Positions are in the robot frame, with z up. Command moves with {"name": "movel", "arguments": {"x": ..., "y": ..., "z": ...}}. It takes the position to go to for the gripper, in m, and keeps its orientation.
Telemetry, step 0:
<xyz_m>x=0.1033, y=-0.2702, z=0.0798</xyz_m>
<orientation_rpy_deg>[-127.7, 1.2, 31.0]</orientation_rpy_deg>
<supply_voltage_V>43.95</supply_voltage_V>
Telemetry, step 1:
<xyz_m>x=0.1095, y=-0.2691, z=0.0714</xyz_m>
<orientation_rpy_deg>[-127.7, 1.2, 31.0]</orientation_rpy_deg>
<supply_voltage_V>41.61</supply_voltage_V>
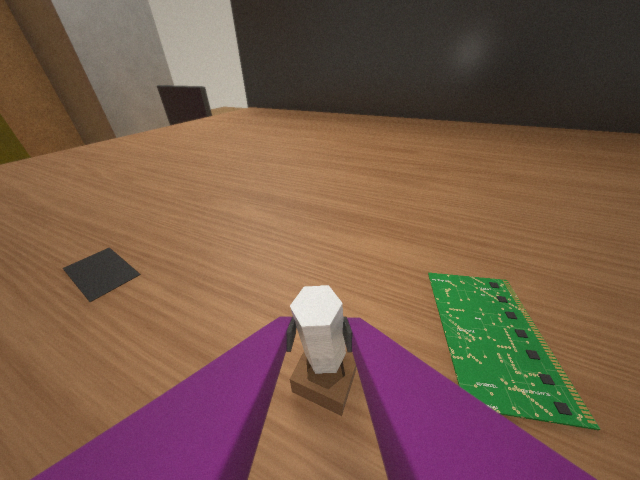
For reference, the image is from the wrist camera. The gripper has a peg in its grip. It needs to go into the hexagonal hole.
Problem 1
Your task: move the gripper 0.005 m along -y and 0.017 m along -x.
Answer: {"name": "movel", "arguments": {"x": 0.0925, "y": -0.2741, "z": 0.0714}}
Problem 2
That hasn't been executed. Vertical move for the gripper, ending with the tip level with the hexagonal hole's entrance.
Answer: {"name": "movel", "arguments": {"x": 0.1095, "y": -0.2691, "z": 0.0698}}
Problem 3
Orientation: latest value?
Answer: [-127.7, 1.2, 31.0]
